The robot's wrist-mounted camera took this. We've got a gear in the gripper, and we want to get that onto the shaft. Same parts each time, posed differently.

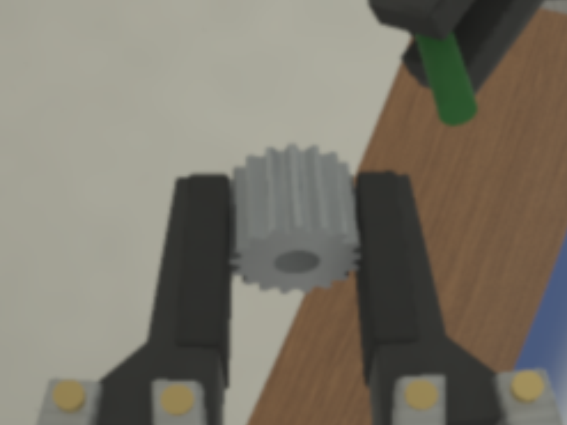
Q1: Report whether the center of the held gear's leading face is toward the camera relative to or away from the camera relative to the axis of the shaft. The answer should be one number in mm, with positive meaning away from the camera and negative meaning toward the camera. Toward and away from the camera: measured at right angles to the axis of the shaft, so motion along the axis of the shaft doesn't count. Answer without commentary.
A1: +1.2

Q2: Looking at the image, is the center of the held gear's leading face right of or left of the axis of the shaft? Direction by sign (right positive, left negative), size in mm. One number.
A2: -31.6
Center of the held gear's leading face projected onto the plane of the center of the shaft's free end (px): (288, 149)
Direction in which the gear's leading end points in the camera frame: [-0.05, -0.68, 0.73]

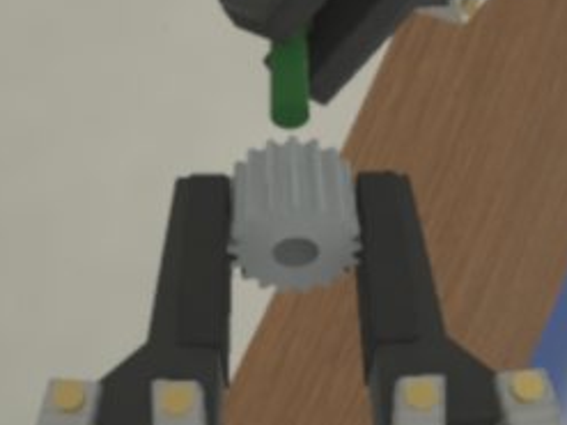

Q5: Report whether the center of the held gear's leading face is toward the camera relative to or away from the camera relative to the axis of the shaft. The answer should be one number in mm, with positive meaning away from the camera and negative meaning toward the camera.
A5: +4.4
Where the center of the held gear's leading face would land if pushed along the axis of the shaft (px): (290, 132)
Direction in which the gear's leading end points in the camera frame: [-0.03, -0.56, 0.83]

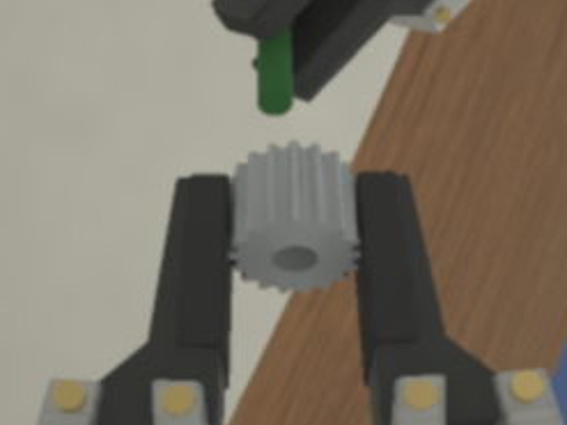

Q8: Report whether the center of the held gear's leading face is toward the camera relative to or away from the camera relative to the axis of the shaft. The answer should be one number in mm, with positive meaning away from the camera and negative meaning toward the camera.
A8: -1.4

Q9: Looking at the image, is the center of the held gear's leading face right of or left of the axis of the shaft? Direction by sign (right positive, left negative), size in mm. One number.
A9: +2.9
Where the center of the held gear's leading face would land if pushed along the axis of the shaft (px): (289, 97)
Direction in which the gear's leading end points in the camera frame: [-0.01, -0.64, 0.77]

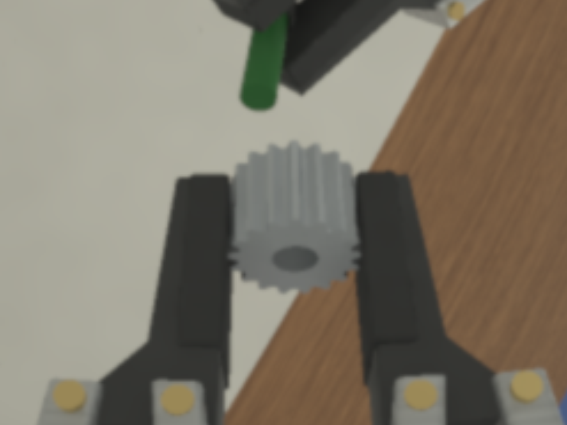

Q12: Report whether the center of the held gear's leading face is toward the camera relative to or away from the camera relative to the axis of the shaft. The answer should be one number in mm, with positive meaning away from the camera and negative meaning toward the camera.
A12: +0.9

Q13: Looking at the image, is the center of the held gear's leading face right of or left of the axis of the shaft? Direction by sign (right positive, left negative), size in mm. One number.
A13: +8.5
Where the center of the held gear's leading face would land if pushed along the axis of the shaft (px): (301, 107)
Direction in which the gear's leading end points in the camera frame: [-0.01, -0.64, 0.77]

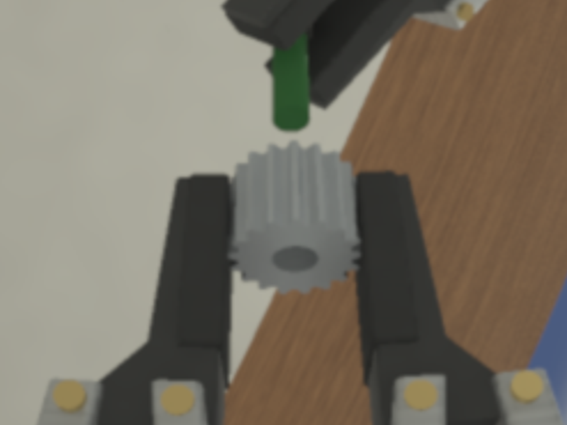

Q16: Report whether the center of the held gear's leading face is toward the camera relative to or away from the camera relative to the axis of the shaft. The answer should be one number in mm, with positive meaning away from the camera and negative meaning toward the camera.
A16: 0.0

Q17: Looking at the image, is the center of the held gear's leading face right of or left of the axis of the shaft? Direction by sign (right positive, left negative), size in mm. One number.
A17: 0.0
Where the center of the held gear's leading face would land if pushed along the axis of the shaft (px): (291, 119)
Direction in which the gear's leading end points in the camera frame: [-0.01, -0.64, 0.77]

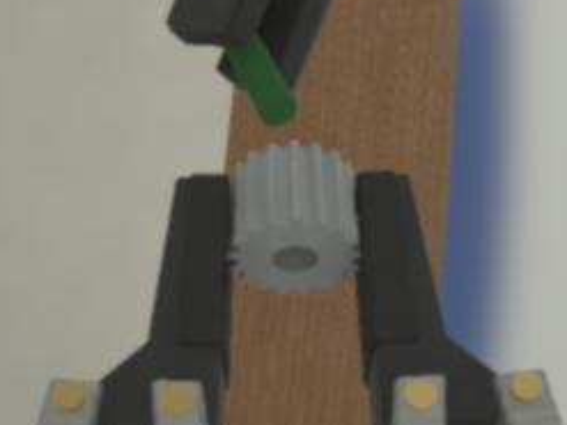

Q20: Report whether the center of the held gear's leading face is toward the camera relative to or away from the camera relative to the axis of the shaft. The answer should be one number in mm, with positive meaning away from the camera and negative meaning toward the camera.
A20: +2.1

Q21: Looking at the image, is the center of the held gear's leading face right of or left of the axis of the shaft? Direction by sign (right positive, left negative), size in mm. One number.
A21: -3.8
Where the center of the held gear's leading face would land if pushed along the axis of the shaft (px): (264, 128)
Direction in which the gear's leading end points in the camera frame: [-0.01, -0.64, 0.77]

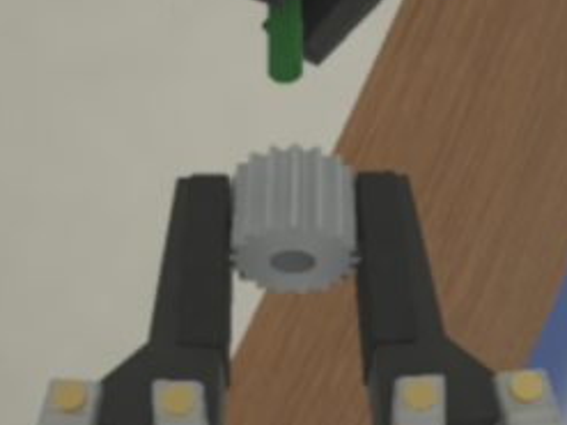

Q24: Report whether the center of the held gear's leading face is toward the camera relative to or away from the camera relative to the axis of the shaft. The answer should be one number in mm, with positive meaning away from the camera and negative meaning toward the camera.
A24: -0.5

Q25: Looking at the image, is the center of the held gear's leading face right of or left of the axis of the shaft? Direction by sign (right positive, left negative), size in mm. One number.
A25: +1.4
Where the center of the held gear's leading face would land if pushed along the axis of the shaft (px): (291, 69)
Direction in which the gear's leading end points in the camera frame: [0.02, -0.68, 0.73]

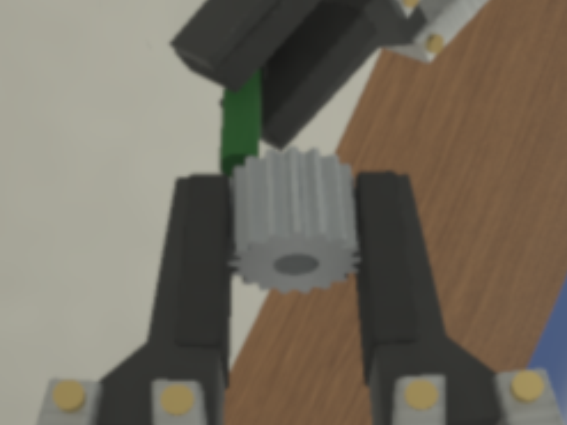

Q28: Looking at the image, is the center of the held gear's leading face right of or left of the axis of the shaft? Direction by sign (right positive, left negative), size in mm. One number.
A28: +9.3
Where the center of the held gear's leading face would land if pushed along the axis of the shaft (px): (291, 167)
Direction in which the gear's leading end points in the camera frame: [-0.04, -0.71, 0.70]
